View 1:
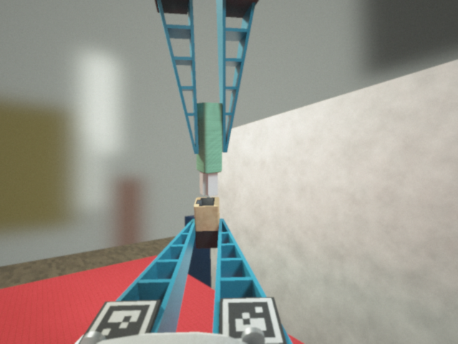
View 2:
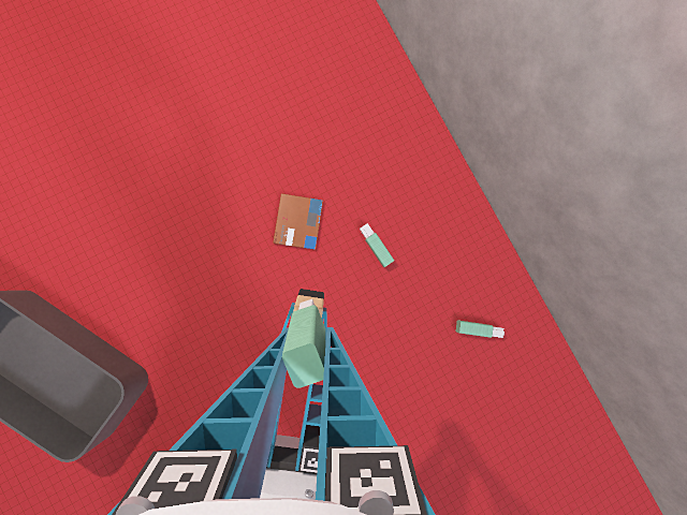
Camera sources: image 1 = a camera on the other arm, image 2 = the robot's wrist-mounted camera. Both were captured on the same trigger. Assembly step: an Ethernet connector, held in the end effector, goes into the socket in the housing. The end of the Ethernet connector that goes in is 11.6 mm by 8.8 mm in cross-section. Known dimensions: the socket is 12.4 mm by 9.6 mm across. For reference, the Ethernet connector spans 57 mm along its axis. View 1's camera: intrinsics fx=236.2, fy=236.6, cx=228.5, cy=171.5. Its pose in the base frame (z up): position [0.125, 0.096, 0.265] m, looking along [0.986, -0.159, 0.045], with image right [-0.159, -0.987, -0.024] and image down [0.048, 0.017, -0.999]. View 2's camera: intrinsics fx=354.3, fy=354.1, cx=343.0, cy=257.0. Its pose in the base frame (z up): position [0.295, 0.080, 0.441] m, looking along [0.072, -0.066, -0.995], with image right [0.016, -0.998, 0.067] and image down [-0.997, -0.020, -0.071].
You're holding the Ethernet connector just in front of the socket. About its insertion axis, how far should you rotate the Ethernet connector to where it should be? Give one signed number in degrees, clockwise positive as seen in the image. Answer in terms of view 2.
+28.9°
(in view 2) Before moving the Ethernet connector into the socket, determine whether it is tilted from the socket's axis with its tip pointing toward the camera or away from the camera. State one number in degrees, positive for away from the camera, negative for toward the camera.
1.9
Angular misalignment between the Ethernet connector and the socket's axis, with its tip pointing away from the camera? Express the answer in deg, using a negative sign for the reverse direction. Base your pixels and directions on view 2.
1.9
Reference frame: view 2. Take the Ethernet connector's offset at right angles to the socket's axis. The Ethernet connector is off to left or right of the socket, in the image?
Right
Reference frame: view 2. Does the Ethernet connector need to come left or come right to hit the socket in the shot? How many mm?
Left, 0.9 mm
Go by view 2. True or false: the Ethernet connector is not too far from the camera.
True
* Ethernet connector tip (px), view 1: [209, 193]
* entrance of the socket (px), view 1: [207, 201]
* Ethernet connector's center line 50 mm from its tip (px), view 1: [208, 114]
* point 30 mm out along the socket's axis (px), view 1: [205, 154]
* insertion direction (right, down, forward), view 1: [0.01, 0.97, 0.25]
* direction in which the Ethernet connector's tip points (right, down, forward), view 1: [-0.01, 0.98, 0.22]
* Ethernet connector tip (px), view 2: [310, 311]
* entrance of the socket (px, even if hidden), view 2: [306, 321]
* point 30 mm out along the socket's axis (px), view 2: [301, 348]
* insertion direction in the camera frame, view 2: [-0.02, -0.22, 0.97]
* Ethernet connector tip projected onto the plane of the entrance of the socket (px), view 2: [310, 308]
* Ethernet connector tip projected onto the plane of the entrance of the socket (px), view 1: [209, 197]
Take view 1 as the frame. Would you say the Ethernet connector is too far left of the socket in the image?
No
